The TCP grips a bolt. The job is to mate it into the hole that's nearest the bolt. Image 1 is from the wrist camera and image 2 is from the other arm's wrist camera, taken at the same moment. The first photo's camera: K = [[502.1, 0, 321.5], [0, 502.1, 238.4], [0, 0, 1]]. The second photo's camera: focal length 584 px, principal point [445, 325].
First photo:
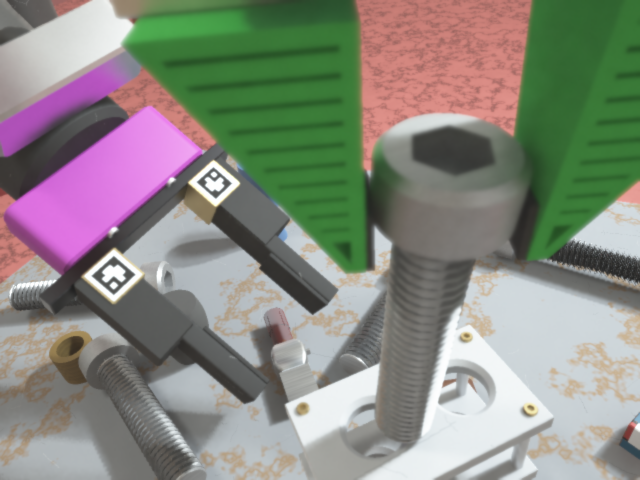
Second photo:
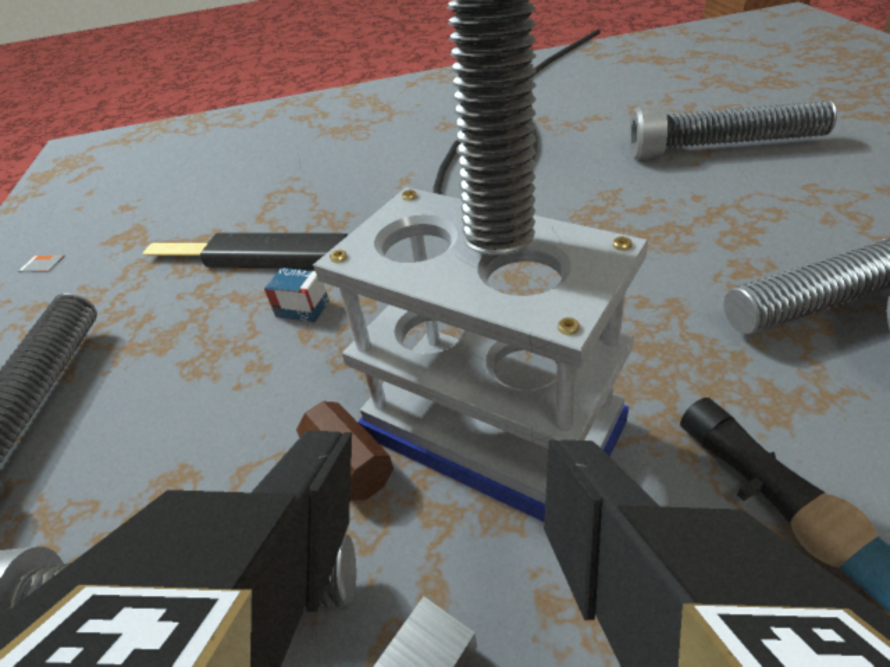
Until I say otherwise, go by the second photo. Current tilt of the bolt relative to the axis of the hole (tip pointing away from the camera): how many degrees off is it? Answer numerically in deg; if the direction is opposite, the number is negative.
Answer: -7

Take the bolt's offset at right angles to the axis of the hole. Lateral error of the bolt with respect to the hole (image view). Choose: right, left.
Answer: Left

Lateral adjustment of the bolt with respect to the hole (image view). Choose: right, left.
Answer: Right

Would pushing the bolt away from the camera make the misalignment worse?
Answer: Yes

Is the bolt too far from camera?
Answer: Yes
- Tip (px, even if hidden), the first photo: [402, 416]
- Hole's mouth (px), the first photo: [374, 426]
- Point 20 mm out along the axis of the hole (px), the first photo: [372, 392]
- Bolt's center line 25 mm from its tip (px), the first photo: [409, 378]
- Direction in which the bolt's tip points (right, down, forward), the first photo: [0.02, 0.72, 0.69]
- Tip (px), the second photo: [498, 239]
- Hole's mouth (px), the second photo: [523, 266]
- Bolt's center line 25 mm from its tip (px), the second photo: [496, 150]
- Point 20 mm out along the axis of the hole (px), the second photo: [522, 201]
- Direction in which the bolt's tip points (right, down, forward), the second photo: [0.08, 0.82, 0.57]
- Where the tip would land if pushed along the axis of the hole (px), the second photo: [499, 251]
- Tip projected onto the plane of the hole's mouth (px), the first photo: [402, 423]
